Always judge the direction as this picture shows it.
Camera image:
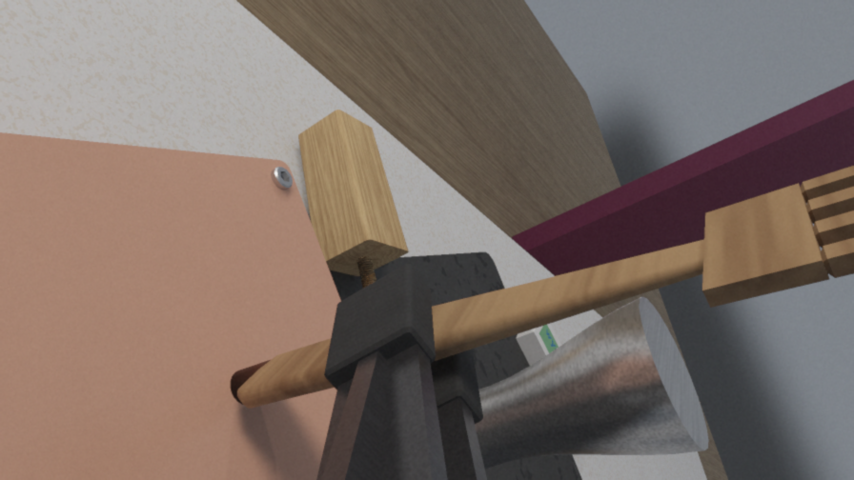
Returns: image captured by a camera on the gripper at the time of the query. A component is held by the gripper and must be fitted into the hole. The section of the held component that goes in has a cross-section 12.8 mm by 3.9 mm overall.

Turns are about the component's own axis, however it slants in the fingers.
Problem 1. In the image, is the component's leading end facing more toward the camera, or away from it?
away
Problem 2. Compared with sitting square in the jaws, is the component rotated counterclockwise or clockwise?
clockwise
